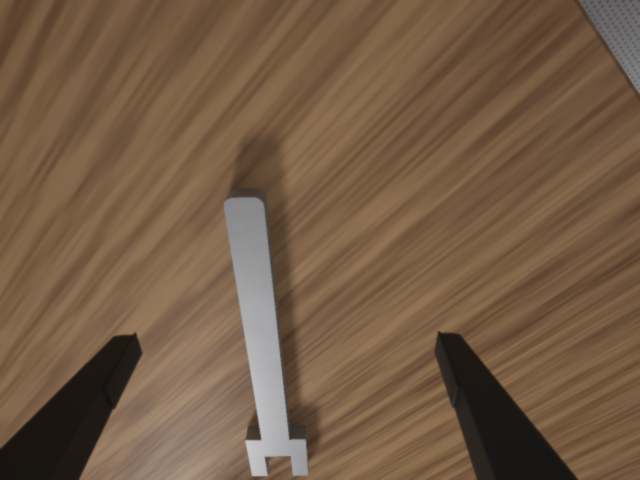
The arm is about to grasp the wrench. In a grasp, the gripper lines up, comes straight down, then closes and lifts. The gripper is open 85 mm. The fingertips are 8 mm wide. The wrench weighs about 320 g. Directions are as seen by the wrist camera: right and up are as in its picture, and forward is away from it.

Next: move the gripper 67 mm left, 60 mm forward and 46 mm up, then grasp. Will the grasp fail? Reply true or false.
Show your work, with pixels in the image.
Open fingertips: [45, 202] and [242, 201]
Their height above the table: 7 mm
Way in: a finger hits the wrench at [242, 212].
Answer: true
